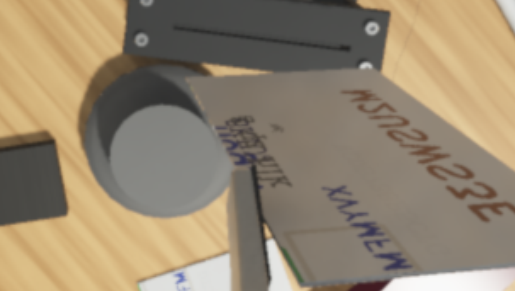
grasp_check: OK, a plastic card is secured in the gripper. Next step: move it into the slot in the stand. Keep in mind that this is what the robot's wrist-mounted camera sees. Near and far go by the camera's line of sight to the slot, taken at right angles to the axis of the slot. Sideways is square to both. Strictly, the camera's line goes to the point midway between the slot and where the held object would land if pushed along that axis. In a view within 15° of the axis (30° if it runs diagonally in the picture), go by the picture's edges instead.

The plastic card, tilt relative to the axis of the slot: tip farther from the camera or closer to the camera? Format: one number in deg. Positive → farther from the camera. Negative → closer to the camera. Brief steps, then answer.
If it were straight, the plastic card would be seen about 21° from end-on
It's seen about 28° from end-on
Its back end leans 28 - 21 = 7° farther from the camera, so its tip points closer to the camera
So: -7
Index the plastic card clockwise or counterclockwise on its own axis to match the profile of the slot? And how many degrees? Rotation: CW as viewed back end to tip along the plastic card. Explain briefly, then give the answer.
Across its tip, its midline runs from (191, 78) to (368, 69)
Matched to the slot, that would run from (192, 66) to (367, 80)
So it's rolled about 7° counterclockwise
So: clockwise, 7°
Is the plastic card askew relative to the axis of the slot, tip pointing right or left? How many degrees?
left, 7°
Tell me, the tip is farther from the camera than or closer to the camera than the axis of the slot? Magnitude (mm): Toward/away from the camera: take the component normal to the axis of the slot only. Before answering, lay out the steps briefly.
Tip at (281, 73), slot at (261, 37)
Gap along the axis ≈ 20.9 mm
Pushed straight in, it lands at (269, 51)
Its miss has a component of 16.5 px farther from the camera
Scale that way ≈ 3.18 px/mm
Offset = 16.5 / 3.18 = 5.2 mm
So: farther, 5.2 mm
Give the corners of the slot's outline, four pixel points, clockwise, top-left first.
(177, 24), (346, 46), (345, 50), (177, 28)
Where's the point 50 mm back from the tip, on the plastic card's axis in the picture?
(363, 159)
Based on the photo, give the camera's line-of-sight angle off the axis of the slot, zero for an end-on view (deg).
17°
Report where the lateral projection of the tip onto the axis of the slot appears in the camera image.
(272, 57)
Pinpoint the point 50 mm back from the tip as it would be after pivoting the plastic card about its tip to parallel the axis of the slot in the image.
(324, 153)
